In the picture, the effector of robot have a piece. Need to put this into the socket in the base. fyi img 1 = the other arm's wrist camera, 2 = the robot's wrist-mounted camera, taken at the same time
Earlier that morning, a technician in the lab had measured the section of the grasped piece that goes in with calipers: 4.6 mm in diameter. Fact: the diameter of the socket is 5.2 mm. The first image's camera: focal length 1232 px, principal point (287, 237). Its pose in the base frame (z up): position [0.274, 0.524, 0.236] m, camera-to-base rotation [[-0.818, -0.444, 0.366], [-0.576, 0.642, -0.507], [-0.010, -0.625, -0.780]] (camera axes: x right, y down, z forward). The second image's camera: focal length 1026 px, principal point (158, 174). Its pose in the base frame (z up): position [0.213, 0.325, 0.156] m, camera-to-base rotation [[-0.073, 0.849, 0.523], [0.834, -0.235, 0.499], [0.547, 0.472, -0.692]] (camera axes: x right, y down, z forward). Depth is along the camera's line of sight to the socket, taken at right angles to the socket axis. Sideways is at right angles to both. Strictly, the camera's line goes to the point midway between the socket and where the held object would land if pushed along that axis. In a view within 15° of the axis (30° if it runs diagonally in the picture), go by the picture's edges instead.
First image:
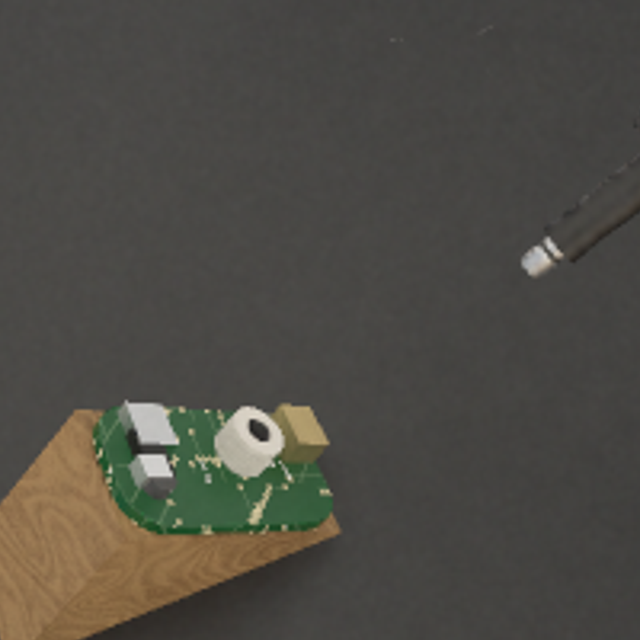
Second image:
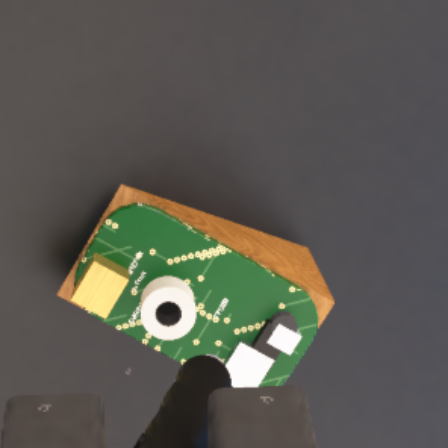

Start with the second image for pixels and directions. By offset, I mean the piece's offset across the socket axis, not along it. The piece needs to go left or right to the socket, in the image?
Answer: Left

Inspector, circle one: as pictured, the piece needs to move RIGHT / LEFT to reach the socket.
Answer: Left

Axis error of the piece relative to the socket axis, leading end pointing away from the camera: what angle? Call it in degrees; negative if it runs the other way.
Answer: 9

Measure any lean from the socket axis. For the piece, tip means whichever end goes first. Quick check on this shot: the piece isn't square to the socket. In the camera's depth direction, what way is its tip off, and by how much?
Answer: Away from the camera, 9°

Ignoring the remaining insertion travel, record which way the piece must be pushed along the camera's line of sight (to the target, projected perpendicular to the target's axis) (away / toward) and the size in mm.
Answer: Away, 15.6 mm

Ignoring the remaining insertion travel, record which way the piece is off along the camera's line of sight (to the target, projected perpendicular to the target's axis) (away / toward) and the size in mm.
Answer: Toward, 15.6 mm

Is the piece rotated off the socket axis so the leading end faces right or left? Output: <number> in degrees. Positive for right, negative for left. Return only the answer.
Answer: 10

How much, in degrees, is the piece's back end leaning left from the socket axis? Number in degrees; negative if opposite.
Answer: 10
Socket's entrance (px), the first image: (259, 430)
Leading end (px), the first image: (528, 269)
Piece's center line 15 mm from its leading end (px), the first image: (600, 213)
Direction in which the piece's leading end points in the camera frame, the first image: [-0.72, 0.62, 0.31]
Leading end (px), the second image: (209, 369)
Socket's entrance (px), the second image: (168, 313)
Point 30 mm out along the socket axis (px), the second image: (173, 372)
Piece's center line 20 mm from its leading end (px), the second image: (190, 412)
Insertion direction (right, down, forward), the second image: [-0.02, -0.22, 0.97]
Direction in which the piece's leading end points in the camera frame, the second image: [0.17, -0.09, 0.98]
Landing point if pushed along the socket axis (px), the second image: (188, 240)
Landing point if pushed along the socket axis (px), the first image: (308, 498)
